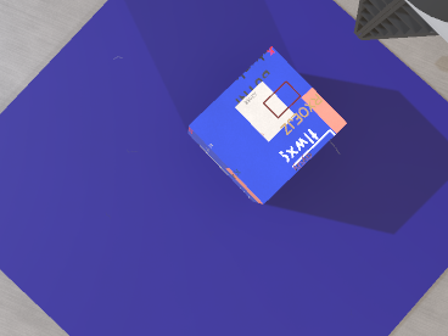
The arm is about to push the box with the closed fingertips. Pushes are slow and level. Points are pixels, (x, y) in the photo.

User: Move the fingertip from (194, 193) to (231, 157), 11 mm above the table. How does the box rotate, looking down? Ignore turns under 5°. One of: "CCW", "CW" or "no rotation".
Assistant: no rotation
